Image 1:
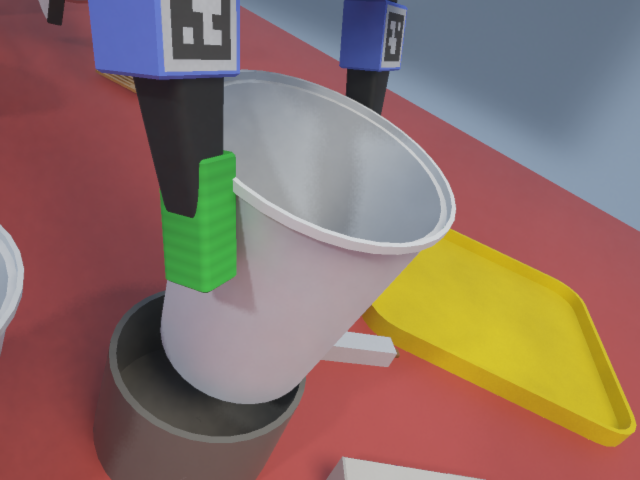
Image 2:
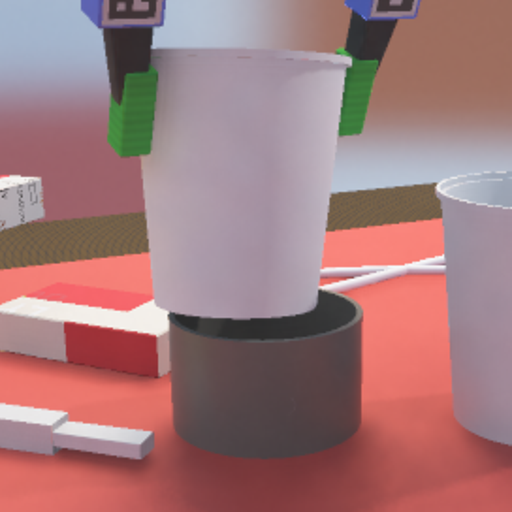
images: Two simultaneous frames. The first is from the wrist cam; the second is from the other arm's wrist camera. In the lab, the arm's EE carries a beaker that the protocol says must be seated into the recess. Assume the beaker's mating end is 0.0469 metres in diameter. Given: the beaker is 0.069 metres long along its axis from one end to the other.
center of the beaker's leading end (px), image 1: [240, 332]
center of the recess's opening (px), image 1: [214, 353]
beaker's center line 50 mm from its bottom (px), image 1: [299, 211]
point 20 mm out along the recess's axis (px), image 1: [233, 304]
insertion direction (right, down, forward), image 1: [-0.36, 0.79, 0.50]
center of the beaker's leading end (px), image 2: [235, 303]
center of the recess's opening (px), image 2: [265, 310]
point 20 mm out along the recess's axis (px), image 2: [264, 244]
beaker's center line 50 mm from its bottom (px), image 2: [238, 127]
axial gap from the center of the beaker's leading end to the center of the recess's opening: 3 mm
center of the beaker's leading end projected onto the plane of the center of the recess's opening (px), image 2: [235, 314]
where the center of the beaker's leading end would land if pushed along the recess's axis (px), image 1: [237, 340]

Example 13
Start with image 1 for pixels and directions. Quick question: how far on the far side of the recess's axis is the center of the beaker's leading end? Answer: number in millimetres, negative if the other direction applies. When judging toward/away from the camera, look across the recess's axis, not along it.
8

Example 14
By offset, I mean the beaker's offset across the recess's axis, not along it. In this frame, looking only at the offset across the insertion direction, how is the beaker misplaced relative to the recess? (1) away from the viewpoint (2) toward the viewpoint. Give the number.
1

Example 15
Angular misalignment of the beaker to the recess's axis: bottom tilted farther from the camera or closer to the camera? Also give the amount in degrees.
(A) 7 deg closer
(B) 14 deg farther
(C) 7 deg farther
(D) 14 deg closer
C

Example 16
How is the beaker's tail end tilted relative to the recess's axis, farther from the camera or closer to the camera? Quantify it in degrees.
closer, 7 deg

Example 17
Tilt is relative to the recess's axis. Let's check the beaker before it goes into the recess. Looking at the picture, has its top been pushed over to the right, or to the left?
Right

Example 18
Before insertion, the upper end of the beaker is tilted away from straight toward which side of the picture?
Right
